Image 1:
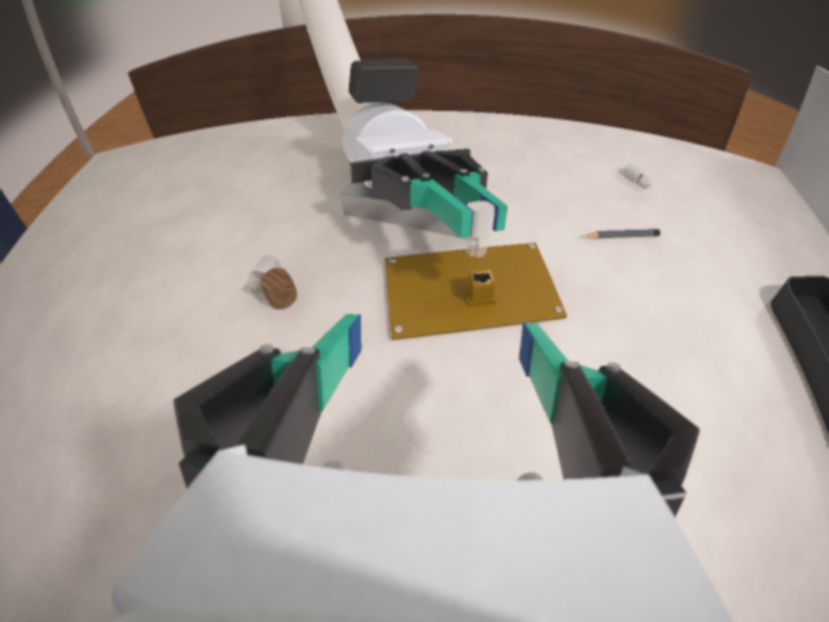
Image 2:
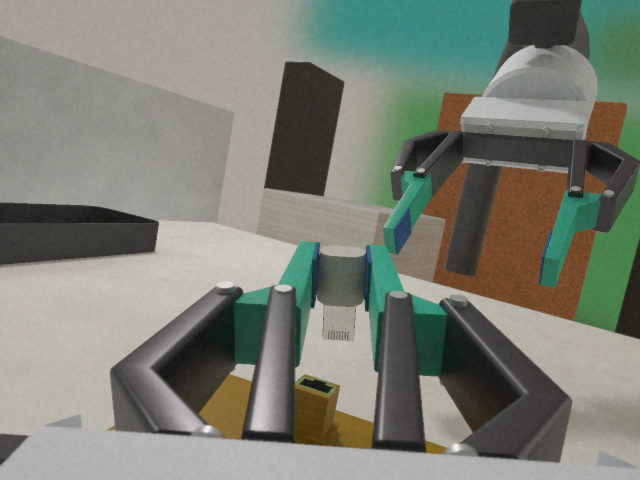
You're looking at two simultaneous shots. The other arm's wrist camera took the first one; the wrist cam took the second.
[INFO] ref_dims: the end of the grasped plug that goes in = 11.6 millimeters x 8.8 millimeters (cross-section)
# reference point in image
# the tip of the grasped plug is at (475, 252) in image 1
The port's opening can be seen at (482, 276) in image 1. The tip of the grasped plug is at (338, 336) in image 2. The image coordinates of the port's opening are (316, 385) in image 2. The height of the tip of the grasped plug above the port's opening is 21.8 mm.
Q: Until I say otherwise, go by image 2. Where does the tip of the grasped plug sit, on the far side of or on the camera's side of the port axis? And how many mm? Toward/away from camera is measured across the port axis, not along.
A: camera's side, 3 mm
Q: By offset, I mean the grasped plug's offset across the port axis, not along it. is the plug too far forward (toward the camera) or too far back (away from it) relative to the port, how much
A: too far forward, 3 mm
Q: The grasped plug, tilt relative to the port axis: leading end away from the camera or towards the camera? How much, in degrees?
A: away, 10°
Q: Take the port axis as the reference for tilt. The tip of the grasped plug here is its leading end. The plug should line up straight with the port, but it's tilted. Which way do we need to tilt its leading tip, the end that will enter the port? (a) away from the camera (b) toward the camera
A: b
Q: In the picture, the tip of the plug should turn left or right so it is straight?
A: left
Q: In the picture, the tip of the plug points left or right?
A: right
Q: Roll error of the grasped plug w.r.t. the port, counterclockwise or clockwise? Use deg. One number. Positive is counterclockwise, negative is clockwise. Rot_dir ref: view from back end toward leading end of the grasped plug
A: 17
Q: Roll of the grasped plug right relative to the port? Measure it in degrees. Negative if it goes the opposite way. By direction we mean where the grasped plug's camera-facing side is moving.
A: 17
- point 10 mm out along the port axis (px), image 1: (483, 266)
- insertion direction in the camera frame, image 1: [0.04, 0.61, 0.80]
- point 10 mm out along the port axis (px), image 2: (320, 361)
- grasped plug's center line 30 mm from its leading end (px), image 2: (342, 260)
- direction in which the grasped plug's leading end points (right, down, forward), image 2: [-0.04, 0.96, 0.28]
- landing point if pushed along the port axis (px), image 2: (327, 391)
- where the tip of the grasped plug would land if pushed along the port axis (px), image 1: (474, 275)
